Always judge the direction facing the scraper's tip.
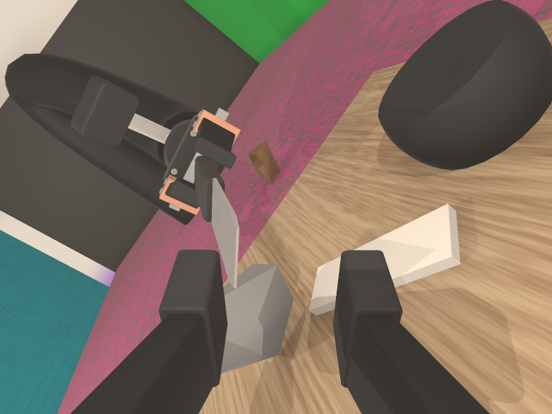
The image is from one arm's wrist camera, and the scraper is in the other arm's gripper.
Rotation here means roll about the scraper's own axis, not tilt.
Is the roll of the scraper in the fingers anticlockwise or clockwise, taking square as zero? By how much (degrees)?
anticlockwise, 25.4°
